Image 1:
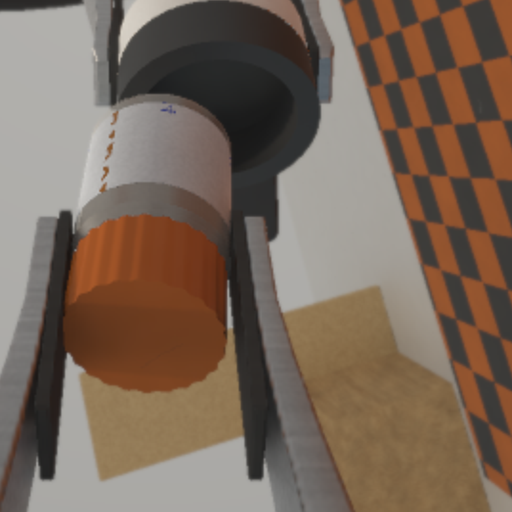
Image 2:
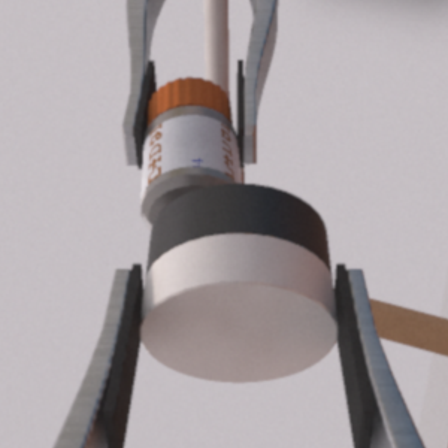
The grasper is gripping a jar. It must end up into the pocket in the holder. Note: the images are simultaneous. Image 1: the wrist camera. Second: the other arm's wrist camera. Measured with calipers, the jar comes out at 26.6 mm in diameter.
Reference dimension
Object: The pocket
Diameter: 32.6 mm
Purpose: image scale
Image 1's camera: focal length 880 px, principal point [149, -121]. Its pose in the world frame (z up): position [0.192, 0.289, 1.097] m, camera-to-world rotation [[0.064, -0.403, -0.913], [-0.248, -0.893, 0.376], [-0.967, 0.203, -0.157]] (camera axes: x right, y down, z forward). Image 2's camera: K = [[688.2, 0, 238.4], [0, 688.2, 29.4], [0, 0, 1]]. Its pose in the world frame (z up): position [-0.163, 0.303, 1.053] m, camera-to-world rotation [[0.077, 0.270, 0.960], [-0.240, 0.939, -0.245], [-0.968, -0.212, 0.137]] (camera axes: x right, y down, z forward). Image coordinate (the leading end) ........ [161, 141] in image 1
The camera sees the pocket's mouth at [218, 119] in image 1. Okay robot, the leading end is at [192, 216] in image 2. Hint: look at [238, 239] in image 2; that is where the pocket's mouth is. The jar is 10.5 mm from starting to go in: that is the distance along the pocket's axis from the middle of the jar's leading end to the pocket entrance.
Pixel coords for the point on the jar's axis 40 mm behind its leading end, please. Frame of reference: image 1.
[143, 327]

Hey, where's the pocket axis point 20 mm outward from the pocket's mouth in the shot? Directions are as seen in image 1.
[225, 199]

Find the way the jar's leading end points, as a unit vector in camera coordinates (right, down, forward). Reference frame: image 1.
[0.08, -0.44, 0.90]

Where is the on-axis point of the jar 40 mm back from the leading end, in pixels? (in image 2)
[190, 113]

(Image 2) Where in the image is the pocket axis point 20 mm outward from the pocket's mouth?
[238, 173]

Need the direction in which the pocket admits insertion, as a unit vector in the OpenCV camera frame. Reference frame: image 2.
[0.00, 0.62, -0.78]

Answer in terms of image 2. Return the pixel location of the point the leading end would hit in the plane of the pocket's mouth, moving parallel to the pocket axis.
[190, 252]

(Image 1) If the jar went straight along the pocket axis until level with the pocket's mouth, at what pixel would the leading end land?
[160, 101]

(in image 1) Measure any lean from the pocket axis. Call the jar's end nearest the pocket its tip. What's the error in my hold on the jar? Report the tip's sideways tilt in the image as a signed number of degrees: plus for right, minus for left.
4°

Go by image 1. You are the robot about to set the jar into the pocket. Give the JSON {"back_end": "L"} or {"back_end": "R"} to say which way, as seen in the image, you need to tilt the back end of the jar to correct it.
{"back_end": "R"}

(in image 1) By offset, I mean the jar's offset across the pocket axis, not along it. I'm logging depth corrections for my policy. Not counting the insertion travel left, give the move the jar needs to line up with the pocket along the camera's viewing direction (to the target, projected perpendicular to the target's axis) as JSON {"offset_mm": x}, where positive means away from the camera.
{"offset_mm": 5.7}

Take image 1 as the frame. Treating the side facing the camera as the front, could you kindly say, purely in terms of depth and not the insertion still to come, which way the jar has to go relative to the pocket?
Toward the back

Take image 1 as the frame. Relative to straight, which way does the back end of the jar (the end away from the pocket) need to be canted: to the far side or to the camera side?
Far side

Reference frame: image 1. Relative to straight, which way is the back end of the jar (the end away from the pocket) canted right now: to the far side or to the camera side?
Camera side

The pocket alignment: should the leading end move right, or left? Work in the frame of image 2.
Right

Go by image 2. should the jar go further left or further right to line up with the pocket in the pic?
further right
